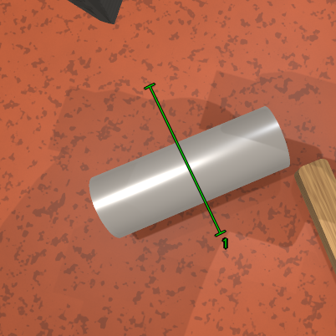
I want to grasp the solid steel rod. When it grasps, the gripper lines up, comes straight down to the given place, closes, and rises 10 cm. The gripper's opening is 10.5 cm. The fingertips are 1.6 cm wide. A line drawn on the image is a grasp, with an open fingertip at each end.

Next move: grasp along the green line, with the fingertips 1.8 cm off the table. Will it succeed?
Yes.
